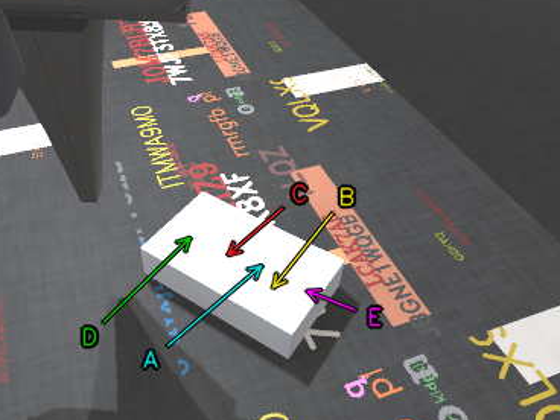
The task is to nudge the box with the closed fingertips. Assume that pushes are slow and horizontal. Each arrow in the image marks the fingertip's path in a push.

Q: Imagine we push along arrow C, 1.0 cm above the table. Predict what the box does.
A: It slides, and turns counterclockwise by about 25° (seen from above).
